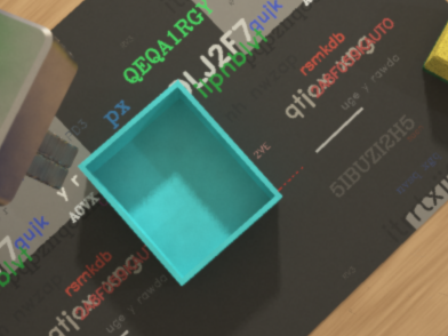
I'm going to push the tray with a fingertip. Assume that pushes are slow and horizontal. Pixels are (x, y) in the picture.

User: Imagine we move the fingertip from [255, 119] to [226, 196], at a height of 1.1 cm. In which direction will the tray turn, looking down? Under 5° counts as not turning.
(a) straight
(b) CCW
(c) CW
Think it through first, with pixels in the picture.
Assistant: In the picture, it goes mostly down.
The center of mass is at [181, 185].
The push's line passes right of the center of mass.
Pushing down, right of the center of mass, turns it clockwise.
Answer: c
